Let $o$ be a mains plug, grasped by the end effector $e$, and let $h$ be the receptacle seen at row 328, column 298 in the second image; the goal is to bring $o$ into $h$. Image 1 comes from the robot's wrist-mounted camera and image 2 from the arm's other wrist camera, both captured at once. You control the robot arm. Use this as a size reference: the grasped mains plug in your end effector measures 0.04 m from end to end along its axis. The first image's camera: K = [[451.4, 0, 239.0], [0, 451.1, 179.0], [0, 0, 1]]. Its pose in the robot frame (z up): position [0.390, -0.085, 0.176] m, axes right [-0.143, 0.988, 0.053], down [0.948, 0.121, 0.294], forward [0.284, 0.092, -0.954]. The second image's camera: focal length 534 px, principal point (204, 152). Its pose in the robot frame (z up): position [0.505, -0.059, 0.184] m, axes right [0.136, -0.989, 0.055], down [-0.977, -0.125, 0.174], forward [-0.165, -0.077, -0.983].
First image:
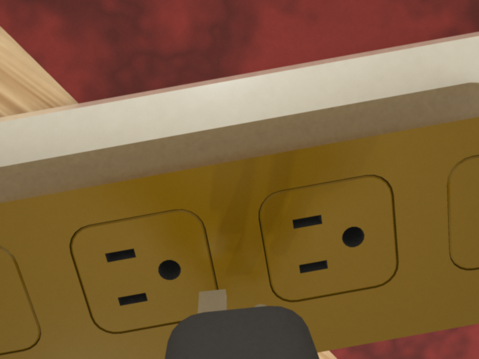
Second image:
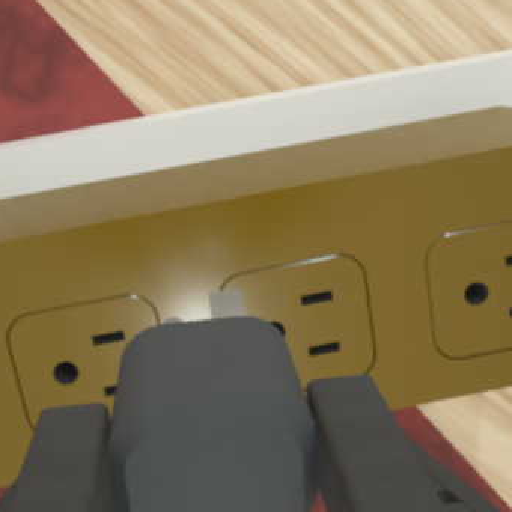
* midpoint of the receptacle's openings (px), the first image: (146, 274)
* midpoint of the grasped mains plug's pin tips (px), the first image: (236, 314)
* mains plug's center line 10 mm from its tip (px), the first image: (238, 338)
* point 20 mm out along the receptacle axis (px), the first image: (133, 321)
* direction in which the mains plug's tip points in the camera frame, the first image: [-0.05, -0.23, 0.97]
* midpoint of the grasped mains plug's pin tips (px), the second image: (201, 323)
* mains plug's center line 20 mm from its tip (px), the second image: (207, 387)
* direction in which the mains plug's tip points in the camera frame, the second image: [-0.05, -0.23, 0.97]
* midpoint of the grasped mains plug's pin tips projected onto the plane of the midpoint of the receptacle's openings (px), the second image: (199, 303)
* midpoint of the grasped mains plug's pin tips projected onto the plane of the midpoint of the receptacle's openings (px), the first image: (234, 294)
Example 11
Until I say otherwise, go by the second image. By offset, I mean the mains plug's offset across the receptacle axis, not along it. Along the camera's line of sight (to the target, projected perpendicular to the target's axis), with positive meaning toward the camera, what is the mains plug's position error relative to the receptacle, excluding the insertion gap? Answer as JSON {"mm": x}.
{"mm": 12.4}
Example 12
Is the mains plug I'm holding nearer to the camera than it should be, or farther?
It's nearer than it should be.
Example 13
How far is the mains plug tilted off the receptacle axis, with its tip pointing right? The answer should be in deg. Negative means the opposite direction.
1
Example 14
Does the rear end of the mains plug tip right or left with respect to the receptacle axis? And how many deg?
1 degree left
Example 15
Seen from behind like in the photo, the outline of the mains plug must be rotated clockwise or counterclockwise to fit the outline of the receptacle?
counterclockwise
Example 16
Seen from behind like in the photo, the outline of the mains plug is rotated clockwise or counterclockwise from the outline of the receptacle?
clockwise
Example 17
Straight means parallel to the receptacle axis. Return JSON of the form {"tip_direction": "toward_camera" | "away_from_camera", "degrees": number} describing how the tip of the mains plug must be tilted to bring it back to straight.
{"tip_direction": "away_from_camera", "degrees": 3}
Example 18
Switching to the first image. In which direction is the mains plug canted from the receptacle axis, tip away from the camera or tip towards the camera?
away
